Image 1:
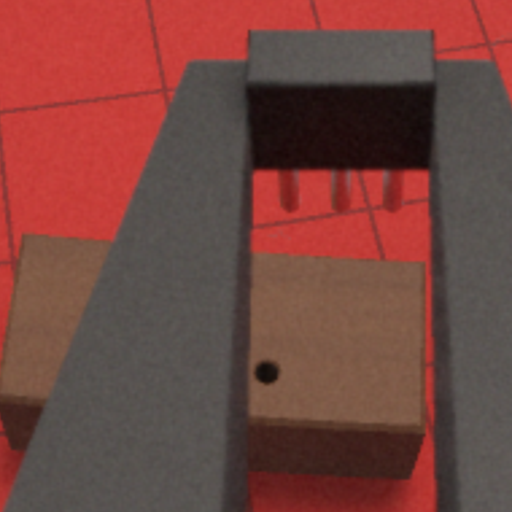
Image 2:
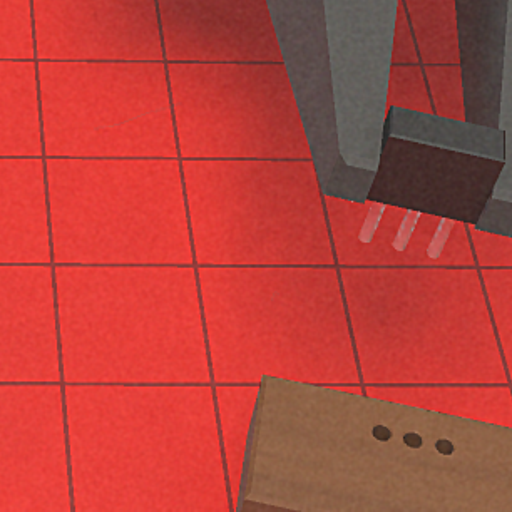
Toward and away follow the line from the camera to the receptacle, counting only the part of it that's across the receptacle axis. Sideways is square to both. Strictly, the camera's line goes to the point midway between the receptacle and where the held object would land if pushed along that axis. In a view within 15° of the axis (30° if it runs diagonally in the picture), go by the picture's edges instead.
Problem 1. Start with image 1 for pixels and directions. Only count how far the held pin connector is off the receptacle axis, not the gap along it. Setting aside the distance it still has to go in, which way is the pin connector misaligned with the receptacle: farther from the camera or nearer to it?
Nearer
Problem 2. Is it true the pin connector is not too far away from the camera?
Yes
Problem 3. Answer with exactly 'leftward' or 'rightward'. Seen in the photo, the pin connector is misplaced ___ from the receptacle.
rightward
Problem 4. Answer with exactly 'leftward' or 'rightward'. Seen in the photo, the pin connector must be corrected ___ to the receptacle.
leftward
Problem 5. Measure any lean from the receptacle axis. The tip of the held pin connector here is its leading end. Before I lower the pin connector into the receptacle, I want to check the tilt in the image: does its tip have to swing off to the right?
No
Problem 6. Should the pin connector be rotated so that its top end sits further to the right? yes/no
yes
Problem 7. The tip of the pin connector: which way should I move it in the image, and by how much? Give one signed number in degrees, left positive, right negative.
4.1°
